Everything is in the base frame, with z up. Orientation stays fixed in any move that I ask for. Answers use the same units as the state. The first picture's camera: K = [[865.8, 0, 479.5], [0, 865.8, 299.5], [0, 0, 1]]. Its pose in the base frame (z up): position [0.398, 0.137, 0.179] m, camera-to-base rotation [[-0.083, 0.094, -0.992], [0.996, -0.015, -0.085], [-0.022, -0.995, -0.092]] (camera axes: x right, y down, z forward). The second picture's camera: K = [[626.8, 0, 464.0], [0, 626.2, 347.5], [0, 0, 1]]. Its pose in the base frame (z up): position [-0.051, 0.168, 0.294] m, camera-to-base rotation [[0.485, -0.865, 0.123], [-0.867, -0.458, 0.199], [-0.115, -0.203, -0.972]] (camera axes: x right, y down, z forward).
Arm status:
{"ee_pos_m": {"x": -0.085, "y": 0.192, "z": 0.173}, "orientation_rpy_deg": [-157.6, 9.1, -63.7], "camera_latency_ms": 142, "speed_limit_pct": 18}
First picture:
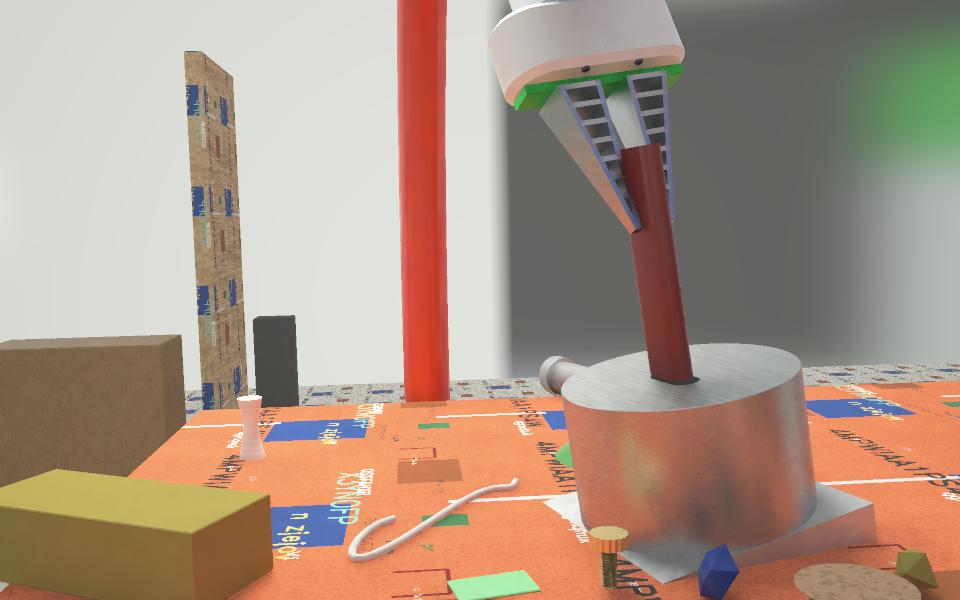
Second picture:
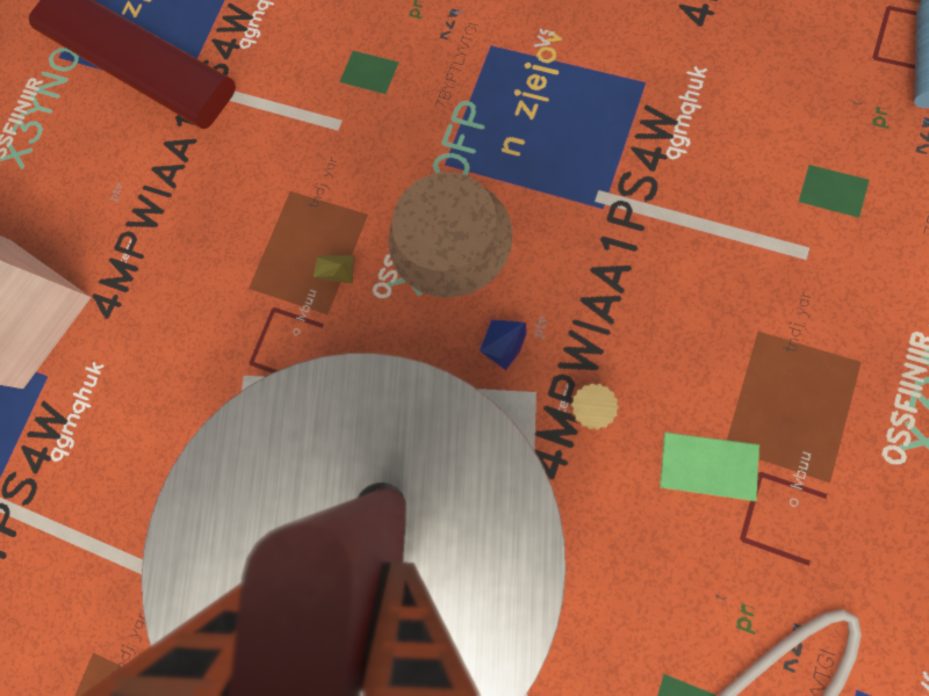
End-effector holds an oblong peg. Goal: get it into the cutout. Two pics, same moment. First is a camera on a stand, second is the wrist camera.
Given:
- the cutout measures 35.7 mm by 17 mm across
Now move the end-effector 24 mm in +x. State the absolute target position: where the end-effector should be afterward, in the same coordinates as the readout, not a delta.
{"x": -0.061, "y": 0.192, "z": 0.173}
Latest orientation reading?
[-157.6, 9.1, -63.7]
